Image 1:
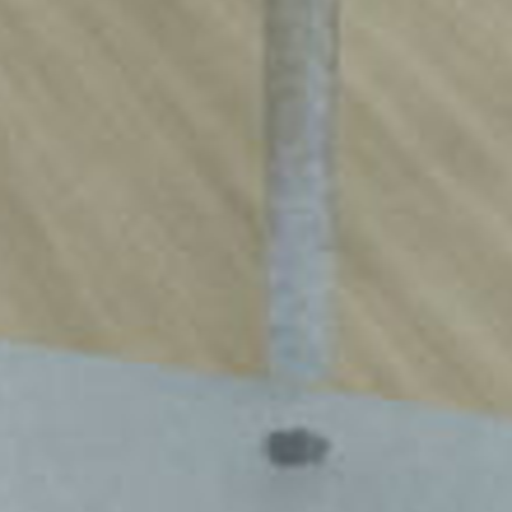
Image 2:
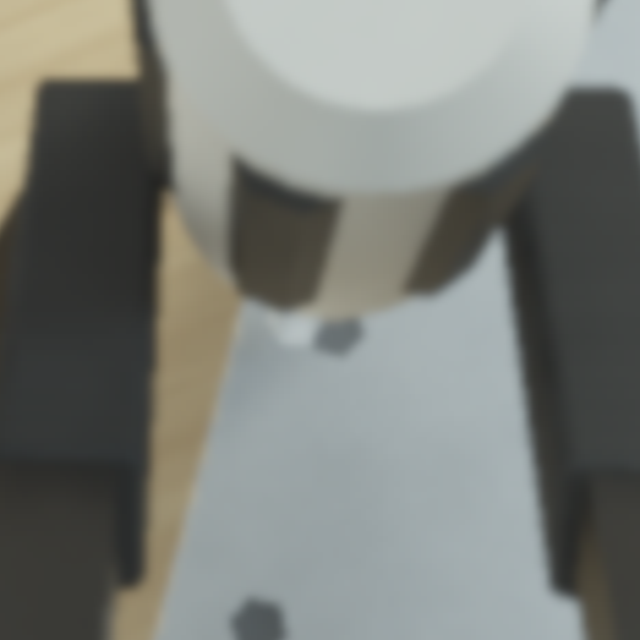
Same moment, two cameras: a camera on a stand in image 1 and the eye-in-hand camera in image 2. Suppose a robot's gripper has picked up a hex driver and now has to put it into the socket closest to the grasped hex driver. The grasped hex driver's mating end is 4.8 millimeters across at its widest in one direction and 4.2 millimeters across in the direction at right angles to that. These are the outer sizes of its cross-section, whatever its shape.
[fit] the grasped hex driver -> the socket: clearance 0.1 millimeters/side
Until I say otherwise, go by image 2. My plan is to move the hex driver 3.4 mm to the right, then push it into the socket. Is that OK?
Not yet. Twist the hex driver 14° clockwise, as seen from its top. Then make that move, and slide it straight in.
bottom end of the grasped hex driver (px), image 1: (300, 371)
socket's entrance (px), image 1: (294, 447)
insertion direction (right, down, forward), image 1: [0.01, 0.87, 0.49]
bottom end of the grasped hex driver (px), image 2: (295, 319)
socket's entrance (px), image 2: (335, 328)
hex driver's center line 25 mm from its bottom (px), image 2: (304, 279)
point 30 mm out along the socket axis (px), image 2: (351, 281)
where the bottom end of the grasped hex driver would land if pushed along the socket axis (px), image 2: (294, 324)
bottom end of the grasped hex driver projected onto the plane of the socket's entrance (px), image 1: (300, 420)
